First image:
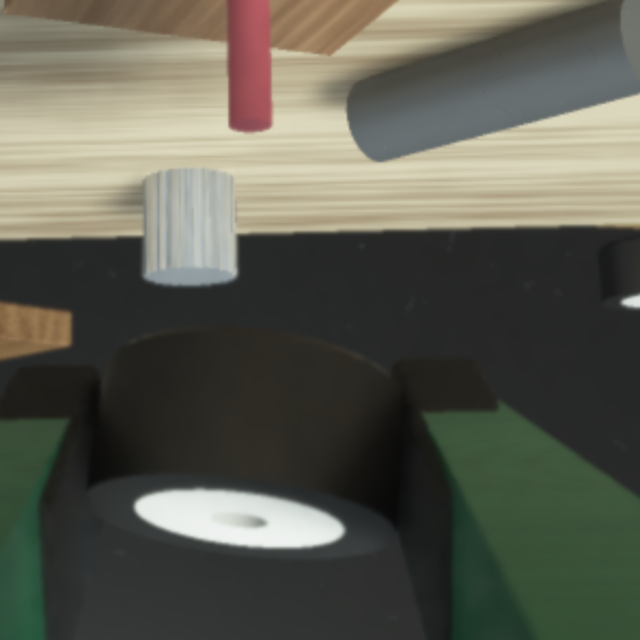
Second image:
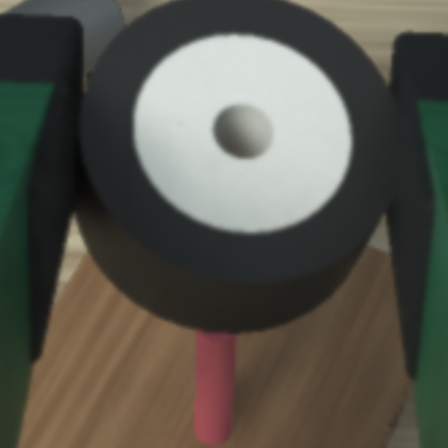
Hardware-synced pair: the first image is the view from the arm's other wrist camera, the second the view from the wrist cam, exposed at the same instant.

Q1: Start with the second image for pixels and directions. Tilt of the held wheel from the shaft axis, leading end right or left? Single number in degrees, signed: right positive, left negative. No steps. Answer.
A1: -7
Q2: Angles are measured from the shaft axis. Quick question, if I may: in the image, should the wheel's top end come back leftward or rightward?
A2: It should come back 7° leftward.
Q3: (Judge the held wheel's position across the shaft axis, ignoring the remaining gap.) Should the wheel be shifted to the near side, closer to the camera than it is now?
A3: No
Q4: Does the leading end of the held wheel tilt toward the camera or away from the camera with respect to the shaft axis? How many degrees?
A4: away, 13°
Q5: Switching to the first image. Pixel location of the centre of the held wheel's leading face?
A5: [254, 381]
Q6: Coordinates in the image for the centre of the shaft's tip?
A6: [250, 125]
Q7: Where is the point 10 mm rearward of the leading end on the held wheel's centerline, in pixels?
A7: [244, 475]
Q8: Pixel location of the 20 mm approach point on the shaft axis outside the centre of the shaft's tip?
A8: [254, 304]
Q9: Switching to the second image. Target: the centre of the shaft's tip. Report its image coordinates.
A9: [217, 323]
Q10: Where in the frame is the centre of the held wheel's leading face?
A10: [222, 195]
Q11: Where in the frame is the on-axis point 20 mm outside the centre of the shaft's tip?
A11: [220, 222]
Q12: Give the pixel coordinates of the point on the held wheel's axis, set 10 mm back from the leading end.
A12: [236, 152]
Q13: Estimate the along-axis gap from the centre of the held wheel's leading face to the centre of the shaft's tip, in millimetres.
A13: 28.7 mm
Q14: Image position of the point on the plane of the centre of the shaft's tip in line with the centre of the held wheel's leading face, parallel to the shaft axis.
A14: [216, 345]
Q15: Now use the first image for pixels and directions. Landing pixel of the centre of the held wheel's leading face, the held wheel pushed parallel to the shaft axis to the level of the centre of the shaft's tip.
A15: [249, 117]
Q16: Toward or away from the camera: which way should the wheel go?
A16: Away from the camera
